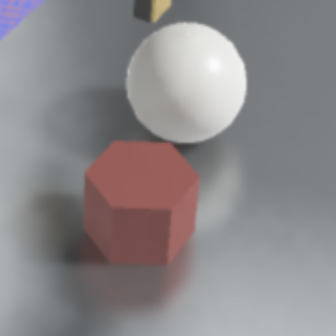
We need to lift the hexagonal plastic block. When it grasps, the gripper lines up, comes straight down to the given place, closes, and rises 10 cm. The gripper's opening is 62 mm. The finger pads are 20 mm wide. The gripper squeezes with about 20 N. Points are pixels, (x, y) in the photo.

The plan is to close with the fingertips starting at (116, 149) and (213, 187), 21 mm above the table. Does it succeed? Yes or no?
No
